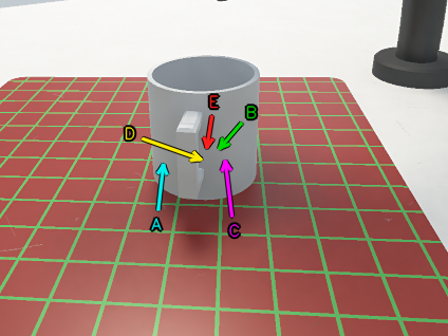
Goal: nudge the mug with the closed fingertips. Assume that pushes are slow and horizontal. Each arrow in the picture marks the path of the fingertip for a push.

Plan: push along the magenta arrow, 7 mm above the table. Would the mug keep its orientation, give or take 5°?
No.
